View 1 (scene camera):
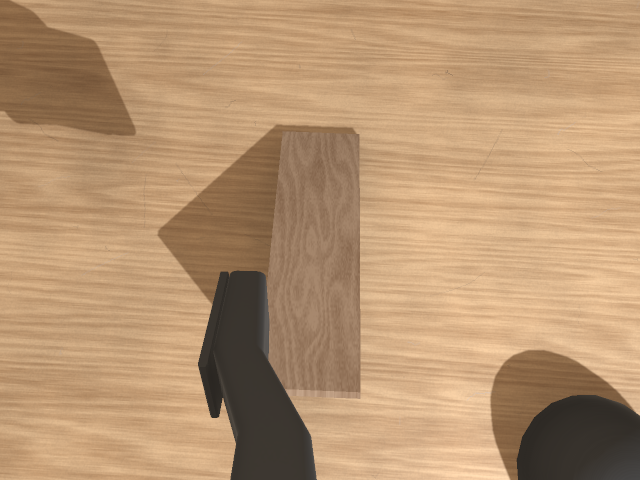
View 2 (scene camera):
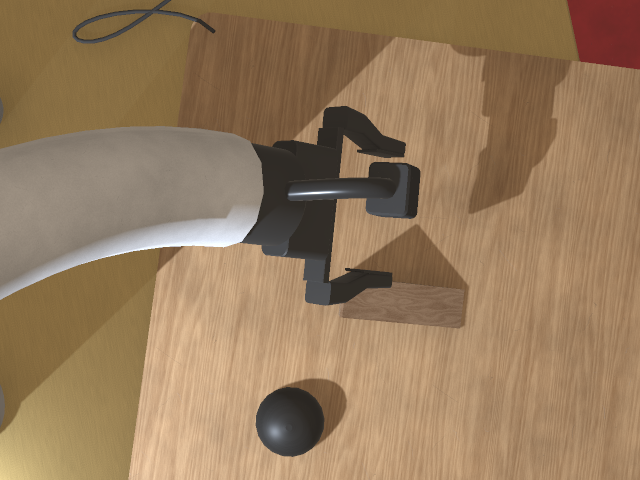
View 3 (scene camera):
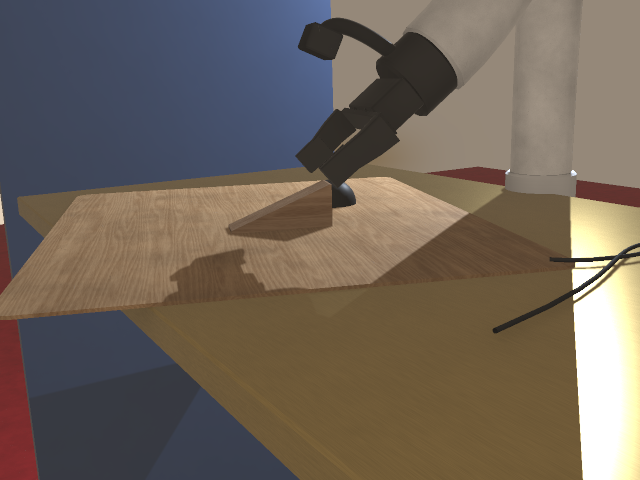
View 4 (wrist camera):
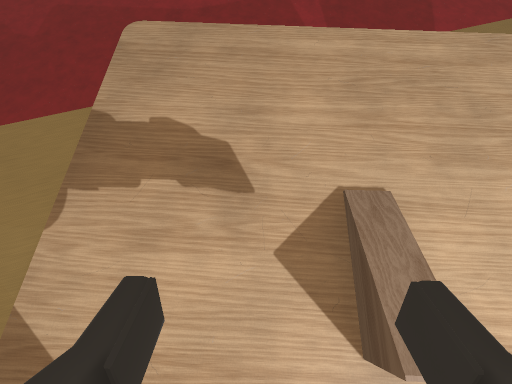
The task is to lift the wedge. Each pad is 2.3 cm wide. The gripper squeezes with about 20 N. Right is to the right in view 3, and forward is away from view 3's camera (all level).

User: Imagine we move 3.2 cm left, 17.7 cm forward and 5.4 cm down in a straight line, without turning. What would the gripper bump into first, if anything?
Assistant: The wedge
